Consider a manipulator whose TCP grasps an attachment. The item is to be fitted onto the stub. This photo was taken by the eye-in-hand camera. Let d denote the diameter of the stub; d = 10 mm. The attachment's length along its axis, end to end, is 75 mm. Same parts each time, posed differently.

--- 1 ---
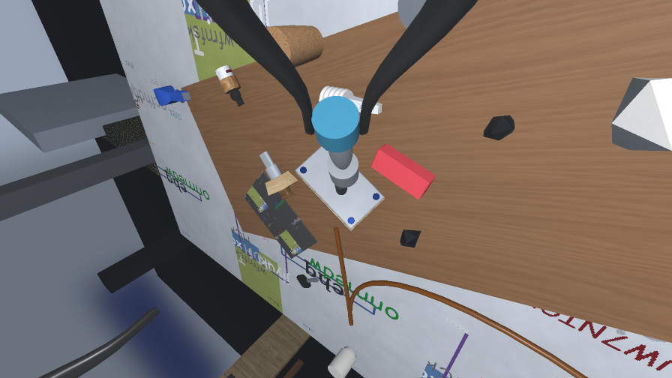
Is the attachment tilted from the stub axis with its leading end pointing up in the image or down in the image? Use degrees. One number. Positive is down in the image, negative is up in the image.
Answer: 7
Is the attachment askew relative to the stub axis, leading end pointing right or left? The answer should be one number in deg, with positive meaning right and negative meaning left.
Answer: 3

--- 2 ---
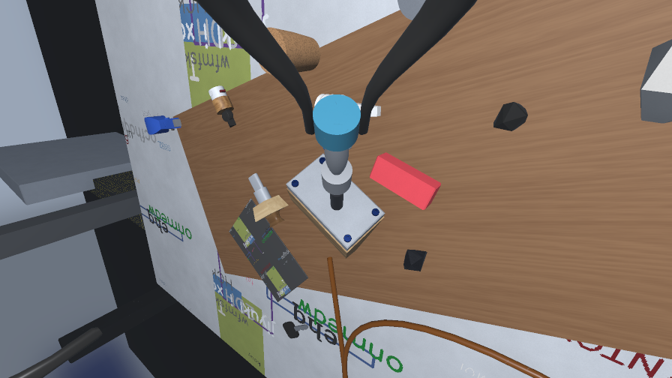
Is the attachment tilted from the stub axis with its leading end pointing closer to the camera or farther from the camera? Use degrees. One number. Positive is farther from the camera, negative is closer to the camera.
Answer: 0
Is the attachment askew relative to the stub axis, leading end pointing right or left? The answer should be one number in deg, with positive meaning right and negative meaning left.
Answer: 0
